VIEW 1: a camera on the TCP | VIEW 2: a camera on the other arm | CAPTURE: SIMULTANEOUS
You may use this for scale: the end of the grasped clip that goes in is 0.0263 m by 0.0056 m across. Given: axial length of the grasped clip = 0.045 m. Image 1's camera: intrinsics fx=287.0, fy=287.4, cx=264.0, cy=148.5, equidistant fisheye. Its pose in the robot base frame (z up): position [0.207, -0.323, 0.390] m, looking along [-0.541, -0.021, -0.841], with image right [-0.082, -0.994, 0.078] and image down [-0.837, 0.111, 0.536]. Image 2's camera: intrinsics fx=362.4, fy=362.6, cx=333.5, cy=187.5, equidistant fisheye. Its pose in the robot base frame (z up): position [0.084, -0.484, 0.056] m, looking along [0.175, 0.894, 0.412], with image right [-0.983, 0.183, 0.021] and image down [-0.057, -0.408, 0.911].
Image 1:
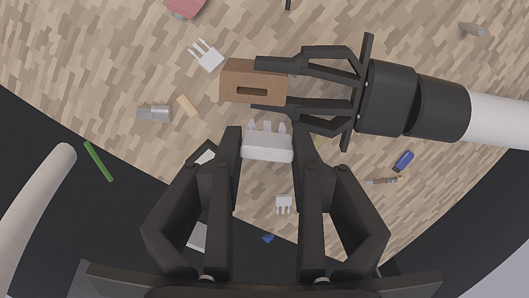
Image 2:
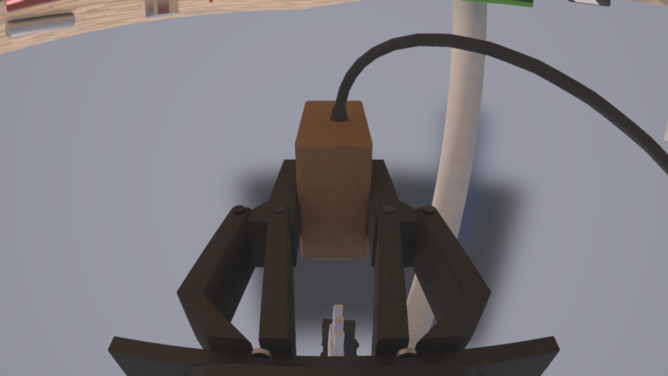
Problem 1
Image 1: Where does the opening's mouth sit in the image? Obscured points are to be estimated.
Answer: [251, 91]
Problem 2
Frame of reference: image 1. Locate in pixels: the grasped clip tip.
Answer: [266, 124]
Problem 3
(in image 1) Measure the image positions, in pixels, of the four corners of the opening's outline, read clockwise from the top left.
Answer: [236, 86], [267, 89], [266, 96], [236, 93]
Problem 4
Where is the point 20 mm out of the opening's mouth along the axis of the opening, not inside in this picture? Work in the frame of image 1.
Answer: [250, 99]
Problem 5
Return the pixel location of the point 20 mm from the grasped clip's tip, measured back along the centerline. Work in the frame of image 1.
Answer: [266, 136]
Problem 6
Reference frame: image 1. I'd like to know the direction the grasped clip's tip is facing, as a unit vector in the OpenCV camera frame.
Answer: [0.00, -0.46, 0.89]
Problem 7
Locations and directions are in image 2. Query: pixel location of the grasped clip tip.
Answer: [339, 319]
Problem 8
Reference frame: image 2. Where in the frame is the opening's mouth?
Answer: [338, 218]
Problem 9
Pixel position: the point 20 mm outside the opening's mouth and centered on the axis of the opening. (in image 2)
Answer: [338, 248]
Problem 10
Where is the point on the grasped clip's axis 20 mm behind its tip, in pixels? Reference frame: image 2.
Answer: [336, 338]
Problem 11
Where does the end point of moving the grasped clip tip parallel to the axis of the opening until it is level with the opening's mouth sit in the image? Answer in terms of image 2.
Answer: [340, 235]
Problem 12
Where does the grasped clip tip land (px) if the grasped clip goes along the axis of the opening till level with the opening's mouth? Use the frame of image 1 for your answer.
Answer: [267, 93]
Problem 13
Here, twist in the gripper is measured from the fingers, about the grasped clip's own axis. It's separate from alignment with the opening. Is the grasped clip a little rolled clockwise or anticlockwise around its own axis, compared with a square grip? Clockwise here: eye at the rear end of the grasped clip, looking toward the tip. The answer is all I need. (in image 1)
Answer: clockwise
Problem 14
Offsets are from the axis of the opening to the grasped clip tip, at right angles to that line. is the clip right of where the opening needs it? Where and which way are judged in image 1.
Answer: yes
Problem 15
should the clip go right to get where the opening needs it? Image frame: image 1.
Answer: no
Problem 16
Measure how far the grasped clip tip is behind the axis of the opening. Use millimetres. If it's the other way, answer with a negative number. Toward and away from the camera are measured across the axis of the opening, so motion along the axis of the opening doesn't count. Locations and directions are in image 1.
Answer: 0.8
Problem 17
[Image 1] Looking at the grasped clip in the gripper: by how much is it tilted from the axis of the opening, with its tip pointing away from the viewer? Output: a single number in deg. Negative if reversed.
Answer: 3
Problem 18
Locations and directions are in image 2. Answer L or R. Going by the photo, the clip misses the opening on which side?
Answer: R
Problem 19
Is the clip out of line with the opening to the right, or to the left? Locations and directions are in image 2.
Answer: right
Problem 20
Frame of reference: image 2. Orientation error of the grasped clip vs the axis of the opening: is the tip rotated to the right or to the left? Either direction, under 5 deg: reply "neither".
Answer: neither
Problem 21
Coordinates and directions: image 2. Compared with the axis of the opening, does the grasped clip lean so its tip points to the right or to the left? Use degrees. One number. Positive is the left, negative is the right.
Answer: -3
